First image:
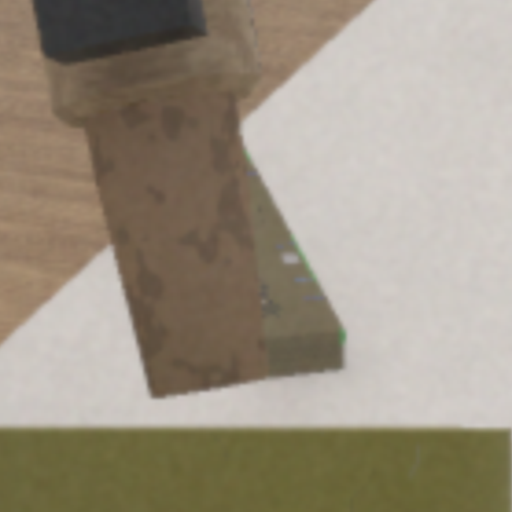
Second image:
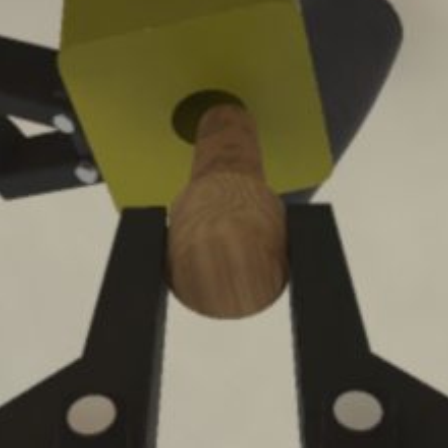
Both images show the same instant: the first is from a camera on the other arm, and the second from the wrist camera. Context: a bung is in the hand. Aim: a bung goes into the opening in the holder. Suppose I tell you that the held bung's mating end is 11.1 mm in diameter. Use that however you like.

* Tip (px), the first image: (210, 388)
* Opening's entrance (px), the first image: (207, 427)
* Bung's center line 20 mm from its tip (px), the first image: (162, 121)
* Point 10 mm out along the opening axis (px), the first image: (207, 289)
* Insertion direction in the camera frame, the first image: [0.00, 1.00, -0.04]
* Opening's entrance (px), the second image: (209, 119)
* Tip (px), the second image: (227, 128)
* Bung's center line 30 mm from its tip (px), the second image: (227, 261)
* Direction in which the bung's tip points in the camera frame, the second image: [0.01, -0.44, 0.90]
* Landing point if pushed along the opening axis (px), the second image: (226, 116)
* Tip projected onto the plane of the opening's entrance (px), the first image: (210, 427)

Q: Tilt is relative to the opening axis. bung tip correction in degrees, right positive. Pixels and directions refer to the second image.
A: -4

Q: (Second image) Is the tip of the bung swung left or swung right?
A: It's swung right.

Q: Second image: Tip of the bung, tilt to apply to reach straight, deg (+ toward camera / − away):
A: 10°

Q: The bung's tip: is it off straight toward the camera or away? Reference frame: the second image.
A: Away, by 10°.

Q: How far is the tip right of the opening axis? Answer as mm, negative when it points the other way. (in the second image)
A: 2.6

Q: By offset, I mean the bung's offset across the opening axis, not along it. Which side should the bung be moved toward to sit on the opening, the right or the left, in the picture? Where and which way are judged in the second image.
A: left

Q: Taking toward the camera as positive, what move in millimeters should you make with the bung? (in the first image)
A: 2.6 mm

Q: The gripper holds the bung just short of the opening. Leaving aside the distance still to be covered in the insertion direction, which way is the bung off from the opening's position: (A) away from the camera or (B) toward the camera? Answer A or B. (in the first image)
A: A
